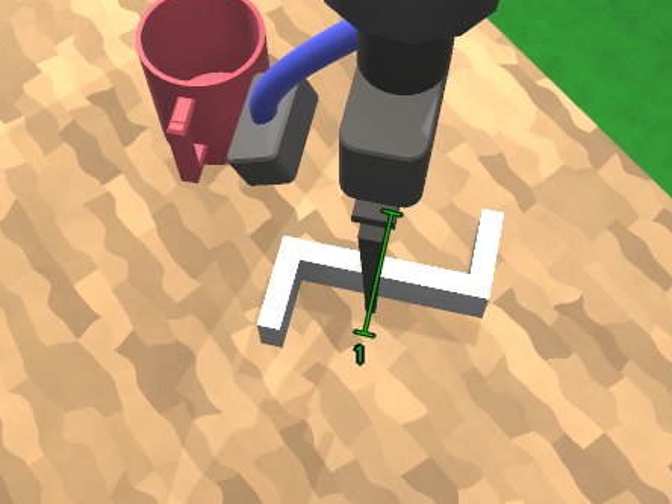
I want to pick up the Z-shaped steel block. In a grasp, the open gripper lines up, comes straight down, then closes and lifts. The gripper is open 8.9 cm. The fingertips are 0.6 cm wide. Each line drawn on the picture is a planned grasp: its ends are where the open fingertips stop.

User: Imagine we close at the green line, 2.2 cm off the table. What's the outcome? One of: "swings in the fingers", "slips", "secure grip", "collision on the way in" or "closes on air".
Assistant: secure grip
